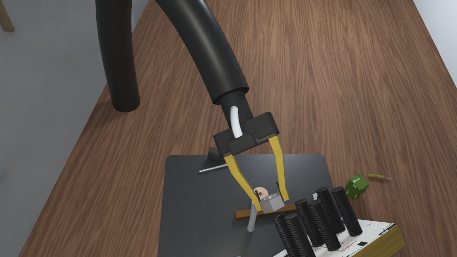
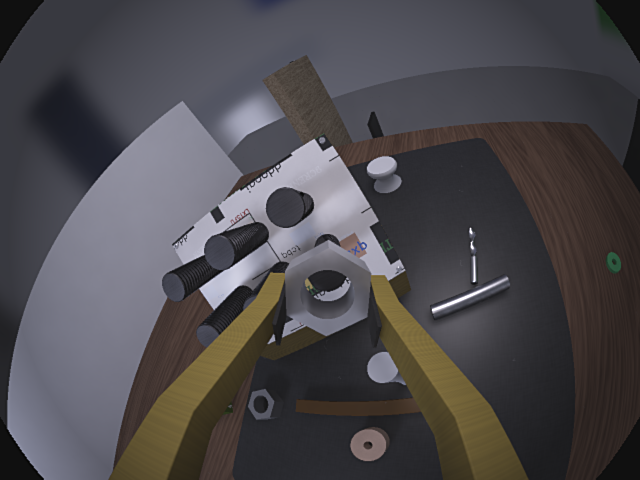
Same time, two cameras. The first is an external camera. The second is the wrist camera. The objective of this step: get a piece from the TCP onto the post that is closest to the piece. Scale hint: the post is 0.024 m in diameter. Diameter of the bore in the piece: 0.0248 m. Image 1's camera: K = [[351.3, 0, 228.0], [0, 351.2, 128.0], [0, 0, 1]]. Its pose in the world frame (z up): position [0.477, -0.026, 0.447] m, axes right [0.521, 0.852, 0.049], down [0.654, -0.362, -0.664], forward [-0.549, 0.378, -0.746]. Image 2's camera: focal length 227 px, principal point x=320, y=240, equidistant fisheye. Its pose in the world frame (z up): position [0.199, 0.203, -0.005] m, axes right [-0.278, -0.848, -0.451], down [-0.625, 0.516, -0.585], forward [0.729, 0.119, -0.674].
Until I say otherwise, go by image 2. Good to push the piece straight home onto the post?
Yes. It's lined up and straight, so guide it straight on.
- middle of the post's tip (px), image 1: x=277, y=214
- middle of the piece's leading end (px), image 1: x=274, y=208
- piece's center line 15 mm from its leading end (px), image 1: x=271, y=200
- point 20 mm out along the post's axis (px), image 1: x=272, y=203
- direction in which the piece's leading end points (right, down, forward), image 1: [0.40, 0.92, -0.02]
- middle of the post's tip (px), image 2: x=327, y=274
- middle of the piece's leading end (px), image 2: x=327, y=280
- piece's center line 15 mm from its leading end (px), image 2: x=327, y=291
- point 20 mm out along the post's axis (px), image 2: x=327, y=286
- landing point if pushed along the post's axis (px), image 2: x=327, y=273
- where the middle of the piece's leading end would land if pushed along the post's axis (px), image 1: x=277, y=214
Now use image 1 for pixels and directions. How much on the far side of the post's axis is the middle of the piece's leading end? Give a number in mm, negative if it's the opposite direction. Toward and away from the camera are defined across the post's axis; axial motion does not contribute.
-0.1
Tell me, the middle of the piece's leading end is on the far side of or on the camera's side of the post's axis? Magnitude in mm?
0.1 mm to the camera's side
